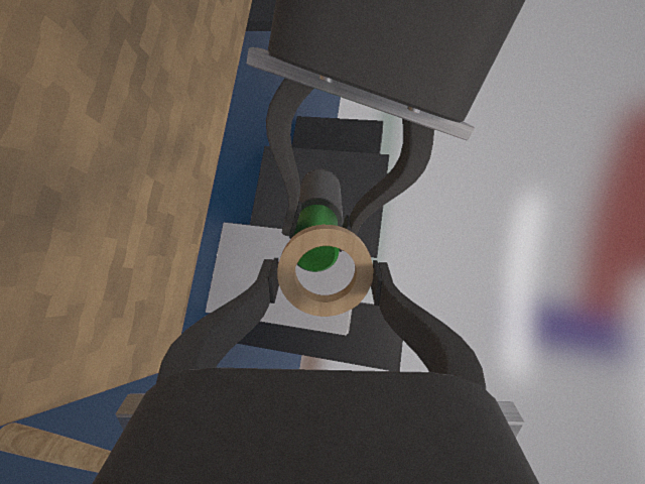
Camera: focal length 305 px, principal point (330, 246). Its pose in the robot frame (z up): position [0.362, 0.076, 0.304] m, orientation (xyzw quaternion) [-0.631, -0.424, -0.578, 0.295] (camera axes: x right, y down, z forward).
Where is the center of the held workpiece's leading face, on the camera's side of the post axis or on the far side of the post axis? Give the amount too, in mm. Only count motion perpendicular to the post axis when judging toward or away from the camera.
far side, 0.8 mm

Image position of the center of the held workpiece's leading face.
(325, 268)

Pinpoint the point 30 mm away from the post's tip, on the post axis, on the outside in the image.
(311, 289)

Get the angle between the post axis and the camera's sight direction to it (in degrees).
30°

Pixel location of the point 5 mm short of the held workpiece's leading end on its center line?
(325, 272)

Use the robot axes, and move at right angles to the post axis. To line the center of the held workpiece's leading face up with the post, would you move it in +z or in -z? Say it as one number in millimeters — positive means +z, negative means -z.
-5.6

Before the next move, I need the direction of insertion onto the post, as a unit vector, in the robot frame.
[0.00, 0.98, -0.19]

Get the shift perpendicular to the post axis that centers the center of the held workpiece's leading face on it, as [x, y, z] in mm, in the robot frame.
[-1.1, -1.1, -5.6]

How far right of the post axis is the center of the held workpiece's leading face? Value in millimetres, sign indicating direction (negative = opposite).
5.7

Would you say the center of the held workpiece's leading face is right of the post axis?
yes

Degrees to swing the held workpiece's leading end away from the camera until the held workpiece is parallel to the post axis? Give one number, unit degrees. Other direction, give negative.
-10

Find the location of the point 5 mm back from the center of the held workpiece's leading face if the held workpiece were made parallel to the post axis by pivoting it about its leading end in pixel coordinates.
(325, 274)

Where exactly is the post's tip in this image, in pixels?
(314, 253)

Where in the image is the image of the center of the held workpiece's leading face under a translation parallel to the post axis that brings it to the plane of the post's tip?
(325, 255)

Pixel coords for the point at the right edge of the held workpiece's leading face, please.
(370, 270)

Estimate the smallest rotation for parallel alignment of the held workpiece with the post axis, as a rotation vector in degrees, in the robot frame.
[2, 2, 9]
